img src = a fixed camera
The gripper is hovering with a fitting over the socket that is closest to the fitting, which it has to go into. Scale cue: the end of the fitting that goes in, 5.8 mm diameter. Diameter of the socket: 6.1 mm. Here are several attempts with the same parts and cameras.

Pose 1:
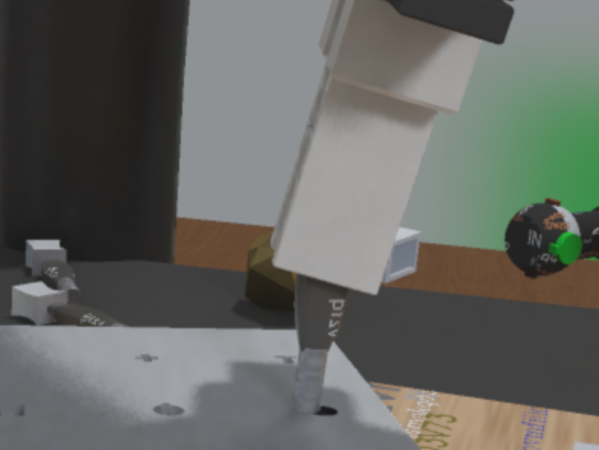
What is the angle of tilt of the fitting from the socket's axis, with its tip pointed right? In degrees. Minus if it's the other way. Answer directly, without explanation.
-2

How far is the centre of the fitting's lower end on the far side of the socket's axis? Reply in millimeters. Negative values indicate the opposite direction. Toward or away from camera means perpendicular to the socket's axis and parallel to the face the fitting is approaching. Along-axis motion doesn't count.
-0.4
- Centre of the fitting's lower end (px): (305, 408)
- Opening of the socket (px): (323, 410)
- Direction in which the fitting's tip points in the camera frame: [-0.12, 0.93, 0.34]

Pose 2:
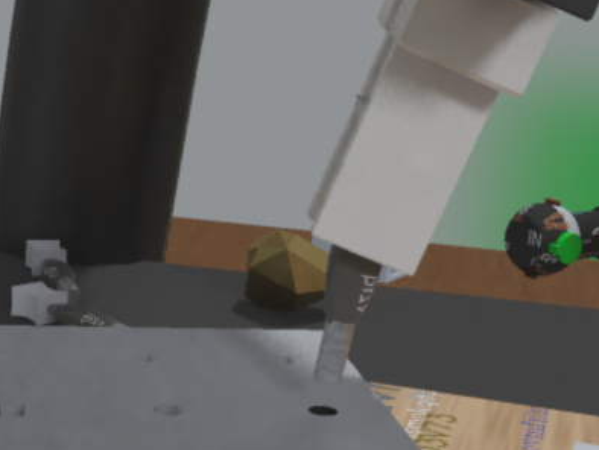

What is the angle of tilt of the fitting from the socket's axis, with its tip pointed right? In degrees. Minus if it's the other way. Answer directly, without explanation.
-7

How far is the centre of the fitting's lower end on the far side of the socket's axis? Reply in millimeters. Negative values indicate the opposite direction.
-1.4
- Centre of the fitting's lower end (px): (326, 379)
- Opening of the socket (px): (323, 410)
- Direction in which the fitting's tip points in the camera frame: [-0.20, 0.89, 0.41]

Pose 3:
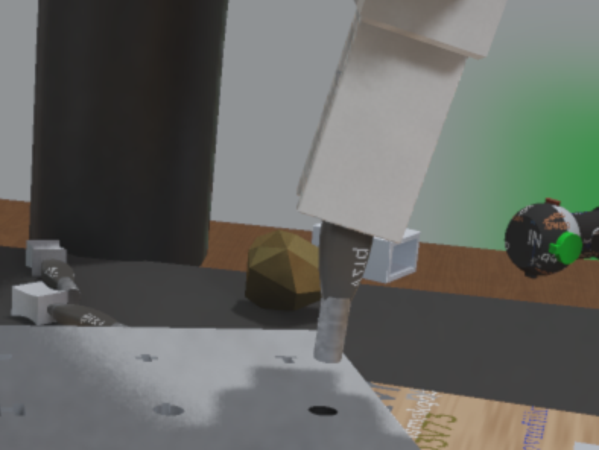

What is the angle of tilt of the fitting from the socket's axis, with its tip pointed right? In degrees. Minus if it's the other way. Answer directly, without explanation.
-3

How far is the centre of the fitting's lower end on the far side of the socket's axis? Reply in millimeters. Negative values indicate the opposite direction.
1.6
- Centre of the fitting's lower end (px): (327, 358)
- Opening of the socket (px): (323, 410)
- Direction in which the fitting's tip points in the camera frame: [-0.13, 0.93, 0.34]

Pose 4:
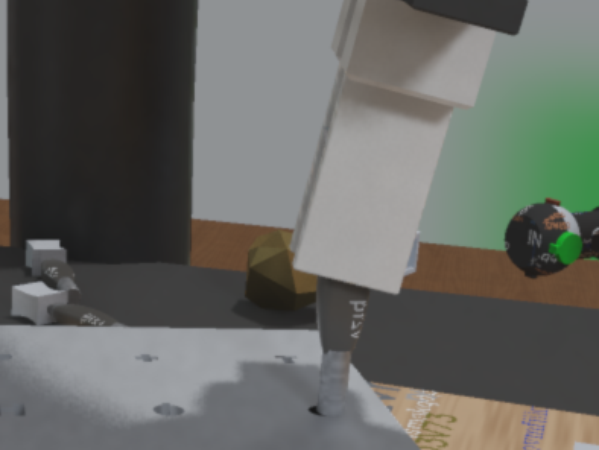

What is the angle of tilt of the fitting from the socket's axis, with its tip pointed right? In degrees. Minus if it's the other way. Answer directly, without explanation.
0

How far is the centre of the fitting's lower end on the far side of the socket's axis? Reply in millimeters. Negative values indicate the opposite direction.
-0.9
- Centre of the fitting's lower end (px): (330, 411)
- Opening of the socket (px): (323, 410)
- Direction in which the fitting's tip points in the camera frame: [-0.08, 0.94, 0.32]

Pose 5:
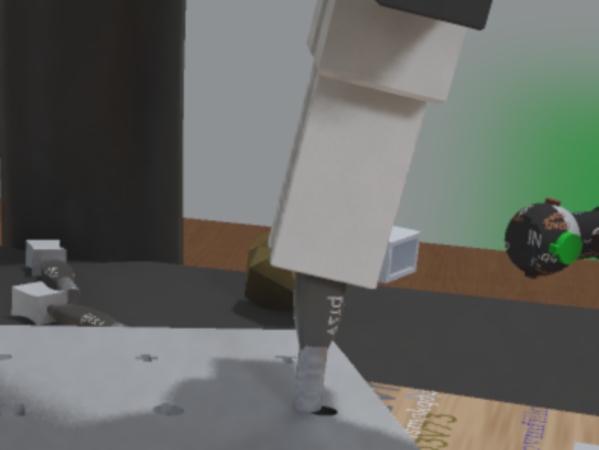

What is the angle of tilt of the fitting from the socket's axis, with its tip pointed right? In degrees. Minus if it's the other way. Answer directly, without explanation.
-1

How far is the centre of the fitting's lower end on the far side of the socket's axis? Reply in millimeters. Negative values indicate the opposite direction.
-0.4
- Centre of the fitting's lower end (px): (306, 407)
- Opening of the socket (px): (323, 410)
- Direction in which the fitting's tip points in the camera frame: [-0.10, 0.94, 0.32]

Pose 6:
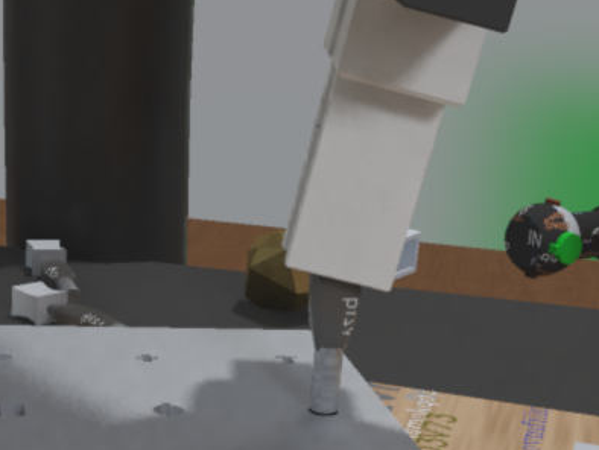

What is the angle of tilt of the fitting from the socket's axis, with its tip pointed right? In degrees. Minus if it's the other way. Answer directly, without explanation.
0

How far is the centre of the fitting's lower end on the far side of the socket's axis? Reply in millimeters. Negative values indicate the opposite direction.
0.0
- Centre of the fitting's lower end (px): (323, 408)
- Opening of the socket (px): (323, 410)
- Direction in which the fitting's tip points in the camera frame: [-0.08, 0.94, 0.32]
